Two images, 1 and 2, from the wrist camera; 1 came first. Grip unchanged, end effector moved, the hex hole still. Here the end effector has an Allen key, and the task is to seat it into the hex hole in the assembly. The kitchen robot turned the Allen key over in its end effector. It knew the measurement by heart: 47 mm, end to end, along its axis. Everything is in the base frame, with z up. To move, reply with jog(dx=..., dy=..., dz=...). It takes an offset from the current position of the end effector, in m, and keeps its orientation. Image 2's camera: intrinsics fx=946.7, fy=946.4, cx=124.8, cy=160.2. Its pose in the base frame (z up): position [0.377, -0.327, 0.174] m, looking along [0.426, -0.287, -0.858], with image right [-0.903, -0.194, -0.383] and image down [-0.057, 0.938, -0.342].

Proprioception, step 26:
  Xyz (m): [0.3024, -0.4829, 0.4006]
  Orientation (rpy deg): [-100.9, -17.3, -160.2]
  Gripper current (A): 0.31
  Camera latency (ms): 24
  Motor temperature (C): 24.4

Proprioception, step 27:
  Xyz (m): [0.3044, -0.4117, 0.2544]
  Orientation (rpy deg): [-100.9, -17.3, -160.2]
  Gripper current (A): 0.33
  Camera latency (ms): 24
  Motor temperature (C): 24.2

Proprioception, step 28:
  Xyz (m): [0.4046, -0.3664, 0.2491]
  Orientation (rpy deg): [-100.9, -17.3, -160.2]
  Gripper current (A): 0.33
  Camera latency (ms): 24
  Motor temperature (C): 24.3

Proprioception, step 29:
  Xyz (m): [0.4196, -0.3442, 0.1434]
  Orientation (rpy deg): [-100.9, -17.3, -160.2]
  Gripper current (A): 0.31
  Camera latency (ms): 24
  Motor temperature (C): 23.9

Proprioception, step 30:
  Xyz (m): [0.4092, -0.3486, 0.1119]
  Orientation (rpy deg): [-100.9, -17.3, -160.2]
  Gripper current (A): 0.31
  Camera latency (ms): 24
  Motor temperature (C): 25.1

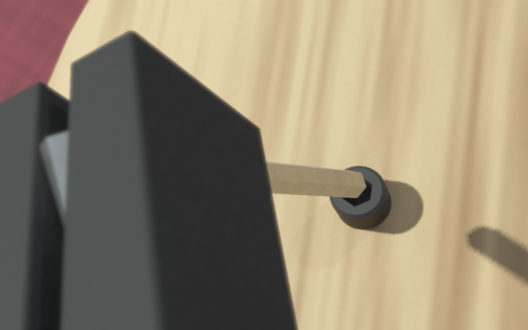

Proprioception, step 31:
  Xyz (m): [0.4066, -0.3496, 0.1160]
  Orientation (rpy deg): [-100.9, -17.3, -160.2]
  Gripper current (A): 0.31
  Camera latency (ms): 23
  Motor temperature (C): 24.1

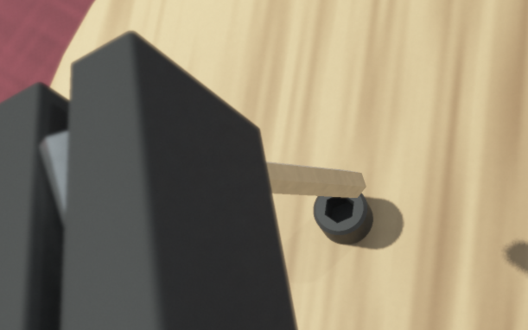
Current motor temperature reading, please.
24.1 C
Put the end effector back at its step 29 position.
jog(dx=0.0130, dy=0.0054, dz=0.0274)
